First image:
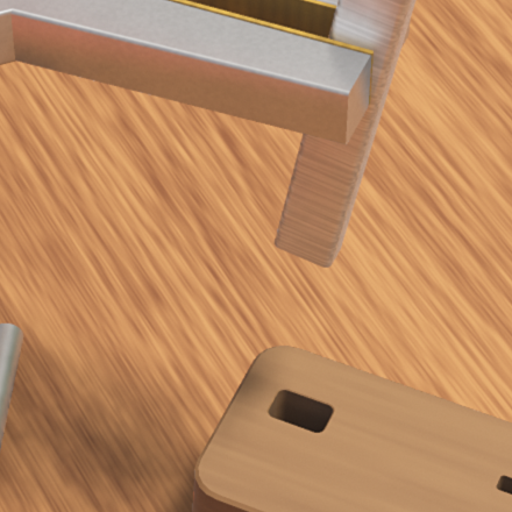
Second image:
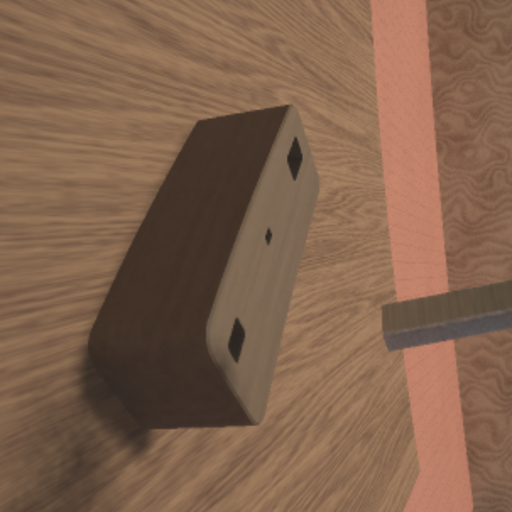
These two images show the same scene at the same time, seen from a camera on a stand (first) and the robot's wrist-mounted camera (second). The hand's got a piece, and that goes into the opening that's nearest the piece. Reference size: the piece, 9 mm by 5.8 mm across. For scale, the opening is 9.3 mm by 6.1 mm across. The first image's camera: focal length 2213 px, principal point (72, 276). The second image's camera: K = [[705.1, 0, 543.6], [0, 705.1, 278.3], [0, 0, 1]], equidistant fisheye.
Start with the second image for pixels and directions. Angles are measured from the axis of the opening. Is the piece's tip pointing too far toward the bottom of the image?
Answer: Yes
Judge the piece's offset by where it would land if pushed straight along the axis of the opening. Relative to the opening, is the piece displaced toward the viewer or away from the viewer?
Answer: Toward the viewer
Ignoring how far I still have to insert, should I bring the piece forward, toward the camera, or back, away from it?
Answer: I should bring it back.
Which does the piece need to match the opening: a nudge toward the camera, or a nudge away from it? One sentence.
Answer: It needs a nudge away from the camera.
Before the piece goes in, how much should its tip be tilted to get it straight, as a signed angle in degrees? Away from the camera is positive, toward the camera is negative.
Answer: +4°
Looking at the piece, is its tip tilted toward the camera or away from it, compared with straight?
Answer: toward
